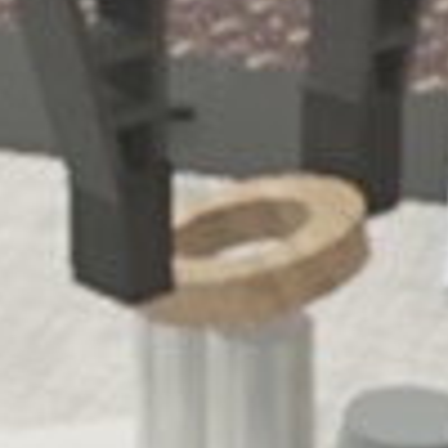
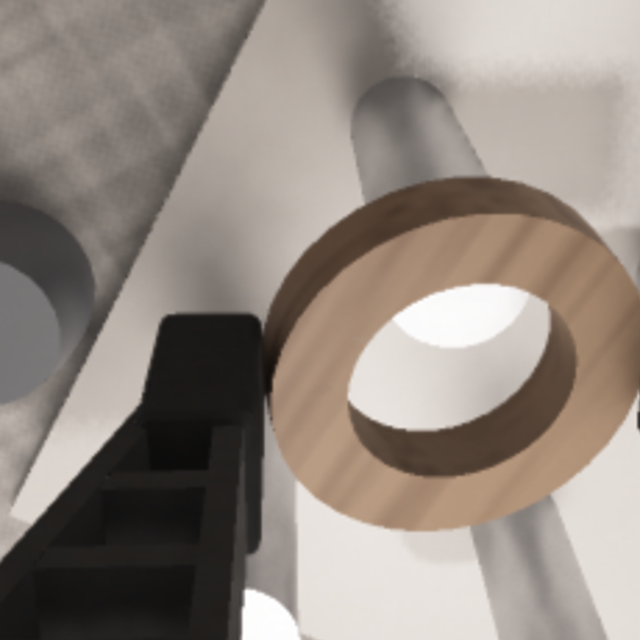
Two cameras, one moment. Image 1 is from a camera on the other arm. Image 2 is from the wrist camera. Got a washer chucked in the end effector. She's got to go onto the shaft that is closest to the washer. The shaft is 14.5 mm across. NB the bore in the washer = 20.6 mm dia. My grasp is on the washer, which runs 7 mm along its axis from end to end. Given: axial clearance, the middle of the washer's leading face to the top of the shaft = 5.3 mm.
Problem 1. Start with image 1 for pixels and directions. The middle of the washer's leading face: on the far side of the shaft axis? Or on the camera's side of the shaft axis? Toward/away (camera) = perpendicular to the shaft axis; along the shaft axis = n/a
Far side
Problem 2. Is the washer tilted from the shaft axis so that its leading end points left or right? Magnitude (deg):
13° right
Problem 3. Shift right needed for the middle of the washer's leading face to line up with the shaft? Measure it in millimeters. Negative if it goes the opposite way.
2
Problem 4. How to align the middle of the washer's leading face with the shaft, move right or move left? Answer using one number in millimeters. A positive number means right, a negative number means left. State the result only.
2
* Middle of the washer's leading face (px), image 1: (250, 273)
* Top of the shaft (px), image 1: (261, 323)
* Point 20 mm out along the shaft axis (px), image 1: (262, 184)
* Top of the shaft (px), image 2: (456, 277)
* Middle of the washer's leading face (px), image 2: (442, 341)
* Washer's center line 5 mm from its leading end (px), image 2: (457, 373)
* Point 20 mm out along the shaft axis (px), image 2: (491, 372)
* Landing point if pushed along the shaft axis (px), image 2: (435, 318)
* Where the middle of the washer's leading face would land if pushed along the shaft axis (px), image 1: (250, 309)
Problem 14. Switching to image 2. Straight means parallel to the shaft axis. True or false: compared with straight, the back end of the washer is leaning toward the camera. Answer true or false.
false
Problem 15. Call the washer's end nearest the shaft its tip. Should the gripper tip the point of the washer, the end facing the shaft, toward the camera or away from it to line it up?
Away from it
